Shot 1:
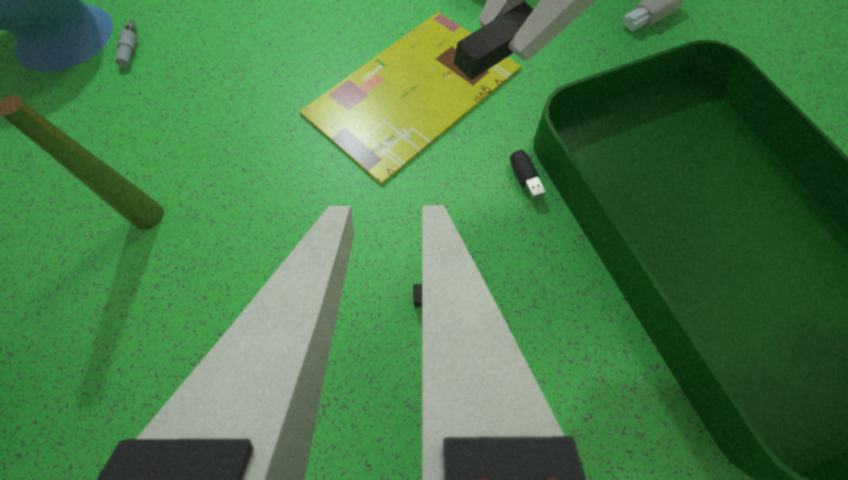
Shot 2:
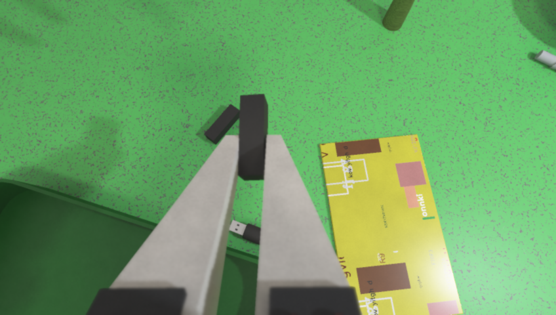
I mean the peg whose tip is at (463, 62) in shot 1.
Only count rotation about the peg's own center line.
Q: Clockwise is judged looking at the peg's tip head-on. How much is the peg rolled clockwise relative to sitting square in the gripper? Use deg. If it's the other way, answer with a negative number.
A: 7
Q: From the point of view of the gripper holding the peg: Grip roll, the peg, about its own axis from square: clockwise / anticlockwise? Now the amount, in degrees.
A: 7° anticlockwise
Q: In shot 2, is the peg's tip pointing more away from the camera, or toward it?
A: away
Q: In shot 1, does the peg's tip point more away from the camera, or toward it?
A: toward
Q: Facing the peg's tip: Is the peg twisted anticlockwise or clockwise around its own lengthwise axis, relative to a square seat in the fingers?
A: clockwise
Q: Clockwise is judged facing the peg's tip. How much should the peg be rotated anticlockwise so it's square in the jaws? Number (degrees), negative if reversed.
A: 7
